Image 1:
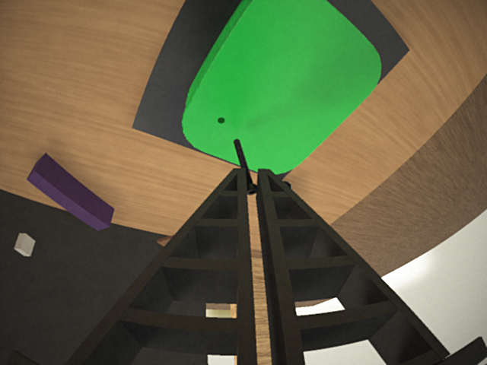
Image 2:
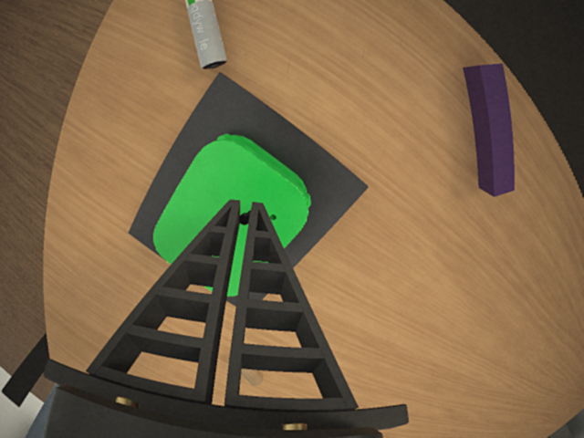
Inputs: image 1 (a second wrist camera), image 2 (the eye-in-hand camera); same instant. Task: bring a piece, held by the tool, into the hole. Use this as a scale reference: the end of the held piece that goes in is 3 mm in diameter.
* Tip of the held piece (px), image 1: [236, 141]
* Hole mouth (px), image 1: [221, 120]
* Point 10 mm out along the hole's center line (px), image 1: [221, 134]
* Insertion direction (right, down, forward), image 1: [-0.07, -0.76, 0.64]
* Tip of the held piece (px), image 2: [261, 205]
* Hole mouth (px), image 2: [273, 217]
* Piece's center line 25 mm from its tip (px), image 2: [244, 219]
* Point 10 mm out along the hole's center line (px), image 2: [271, 225]
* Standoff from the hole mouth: 4.9 mm
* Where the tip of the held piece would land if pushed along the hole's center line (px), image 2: [262, 201]
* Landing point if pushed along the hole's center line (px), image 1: [235, 134]

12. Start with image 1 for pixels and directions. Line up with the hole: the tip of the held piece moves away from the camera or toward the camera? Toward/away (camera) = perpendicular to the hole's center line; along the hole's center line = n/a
Toward

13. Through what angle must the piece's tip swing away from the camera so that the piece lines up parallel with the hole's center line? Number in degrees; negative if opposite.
7

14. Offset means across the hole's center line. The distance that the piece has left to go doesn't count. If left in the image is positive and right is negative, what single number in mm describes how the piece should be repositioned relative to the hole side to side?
+5.8 mm
